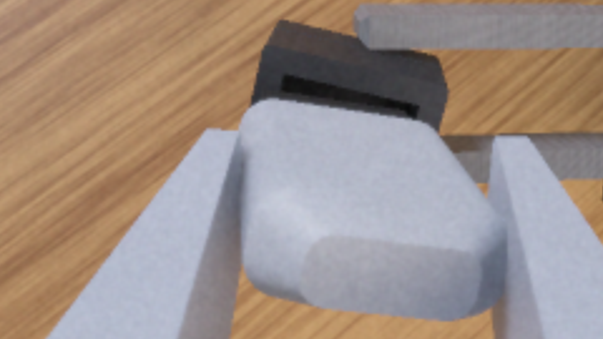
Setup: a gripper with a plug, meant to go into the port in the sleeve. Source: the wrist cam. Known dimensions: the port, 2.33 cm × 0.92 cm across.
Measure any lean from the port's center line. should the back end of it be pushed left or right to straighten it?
left
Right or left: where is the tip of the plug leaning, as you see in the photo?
left
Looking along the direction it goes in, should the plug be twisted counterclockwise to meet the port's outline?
No.
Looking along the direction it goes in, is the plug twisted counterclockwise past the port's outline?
Yes.
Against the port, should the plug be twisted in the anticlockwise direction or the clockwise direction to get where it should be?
clockwise
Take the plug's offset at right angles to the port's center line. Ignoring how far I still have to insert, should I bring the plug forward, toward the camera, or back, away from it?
I should bring it back.
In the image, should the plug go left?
No
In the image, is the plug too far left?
Yes
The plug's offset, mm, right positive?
-2.5 mm
